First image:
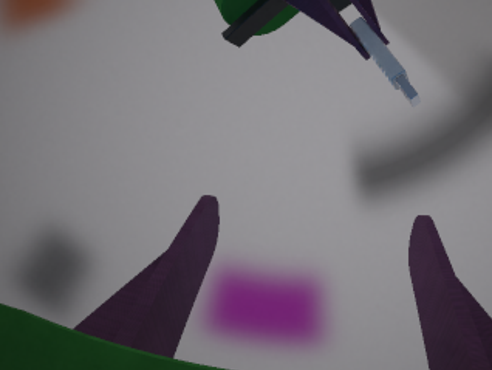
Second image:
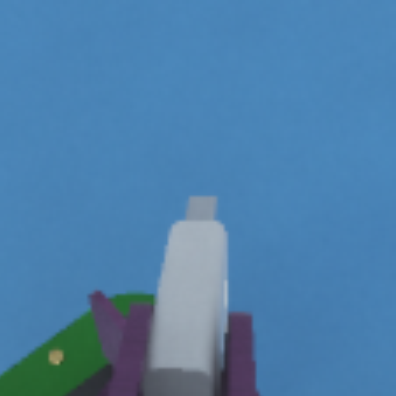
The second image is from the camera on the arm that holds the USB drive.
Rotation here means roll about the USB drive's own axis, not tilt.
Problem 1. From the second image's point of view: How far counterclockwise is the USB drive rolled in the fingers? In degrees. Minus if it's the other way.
7
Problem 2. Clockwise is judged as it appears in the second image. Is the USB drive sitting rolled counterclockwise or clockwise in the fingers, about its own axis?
counterclockwise
